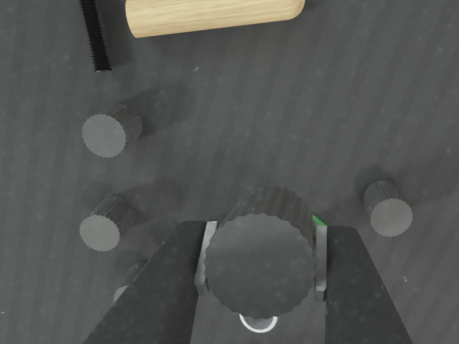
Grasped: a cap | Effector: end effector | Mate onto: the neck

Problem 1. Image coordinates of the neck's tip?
(257, 315)
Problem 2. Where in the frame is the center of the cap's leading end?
(271, 228)
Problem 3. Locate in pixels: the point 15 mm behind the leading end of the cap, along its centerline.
(264, 250)
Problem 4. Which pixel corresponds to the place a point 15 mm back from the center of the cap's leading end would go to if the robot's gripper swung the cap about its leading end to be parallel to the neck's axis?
(250, 249)
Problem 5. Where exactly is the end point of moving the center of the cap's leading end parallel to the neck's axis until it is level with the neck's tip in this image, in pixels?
(308, 191)
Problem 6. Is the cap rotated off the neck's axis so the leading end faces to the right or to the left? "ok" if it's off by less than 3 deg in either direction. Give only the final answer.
left
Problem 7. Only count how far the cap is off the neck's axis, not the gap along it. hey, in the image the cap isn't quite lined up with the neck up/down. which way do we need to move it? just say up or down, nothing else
down
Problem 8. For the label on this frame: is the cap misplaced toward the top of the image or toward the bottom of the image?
Top
